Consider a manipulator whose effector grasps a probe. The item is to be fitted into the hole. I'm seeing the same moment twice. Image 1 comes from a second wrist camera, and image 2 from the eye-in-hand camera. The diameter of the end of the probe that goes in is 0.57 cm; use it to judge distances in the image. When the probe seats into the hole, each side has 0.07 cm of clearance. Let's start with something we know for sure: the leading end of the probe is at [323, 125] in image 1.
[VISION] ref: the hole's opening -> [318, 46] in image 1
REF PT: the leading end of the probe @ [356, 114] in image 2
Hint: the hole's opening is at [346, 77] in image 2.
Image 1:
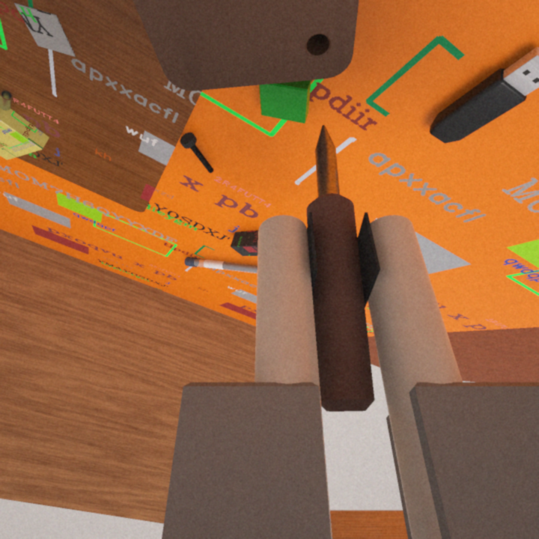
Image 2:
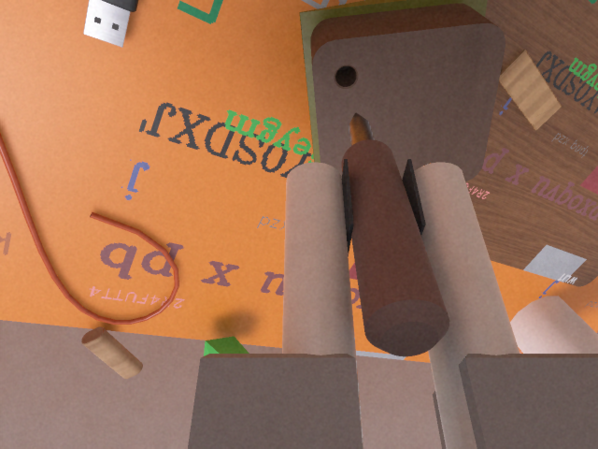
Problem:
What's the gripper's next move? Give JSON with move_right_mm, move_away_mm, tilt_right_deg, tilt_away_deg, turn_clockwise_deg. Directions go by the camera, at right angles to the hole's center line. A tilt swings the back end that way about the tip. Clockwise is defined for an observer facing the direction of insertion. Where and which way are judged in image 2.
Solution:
{"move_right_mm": -0.3, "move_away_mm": 0.7, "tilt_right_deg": 0, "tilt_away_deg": 0, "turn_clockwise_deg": 0}
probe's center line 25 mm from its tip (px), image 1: [329, 203]
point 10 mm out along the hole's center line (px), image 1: [319, 69]
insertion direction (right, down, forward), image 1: [0.00, -0.93, 0.38]
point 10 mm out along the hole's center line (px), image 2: [348, 88]
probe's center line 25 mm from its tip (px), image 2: [366, 159]
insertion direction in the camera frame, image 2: [0.00, -0.62, 0.78]
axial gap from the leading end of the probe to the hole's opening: 31.0 mm
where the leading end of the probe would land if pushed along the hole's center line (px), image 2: [346, 74]
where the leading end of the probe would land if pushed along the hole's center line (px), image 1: [317, 48]
